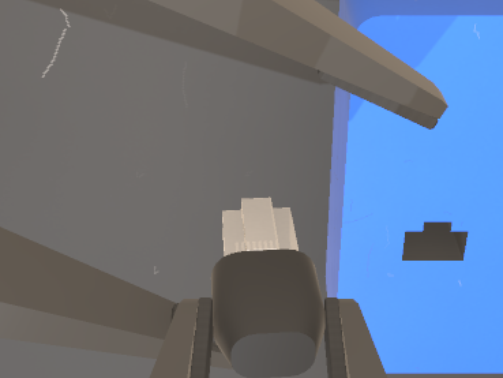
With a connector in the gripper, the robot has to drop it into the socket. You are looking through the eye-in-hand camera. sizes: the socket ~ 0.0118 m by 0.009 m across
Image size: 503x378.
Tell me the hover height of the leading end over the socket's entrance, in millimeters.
9.0
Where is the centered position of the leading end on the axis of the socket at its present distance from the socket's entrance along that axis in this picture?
(443, 275)
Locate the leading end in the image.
(256, 224)
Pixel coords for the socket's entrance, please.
(434, 246)
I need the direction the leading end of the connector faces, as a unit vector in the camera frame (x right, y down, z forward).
[-0.09, -0.56, 0.82]
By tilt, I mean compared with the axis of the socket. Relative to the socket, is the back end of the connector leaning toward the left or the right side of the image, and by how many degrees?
Toward the right side, 4.9 degrees
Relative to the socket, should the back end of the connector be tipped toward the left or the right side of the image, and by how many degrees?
Toward the left side, 4.9 degrees
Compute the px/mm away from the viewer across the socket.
4.2
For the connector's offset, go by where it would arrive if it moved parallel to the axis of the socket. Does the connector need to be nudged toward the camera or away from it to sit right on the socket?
Away from it
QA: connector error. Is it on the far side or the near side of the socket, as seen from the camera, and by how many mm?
Near side, 17.0 mm
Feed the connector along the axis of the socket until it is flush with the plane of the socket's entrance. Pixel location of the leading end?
(256, 196)
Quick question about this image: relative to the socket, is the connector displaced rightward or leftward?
It's displaced leftward.
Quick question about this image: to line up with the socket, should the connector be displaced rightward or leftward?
It should be displaced rightward.
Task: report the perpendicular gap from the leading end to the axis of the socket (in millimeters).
35.5
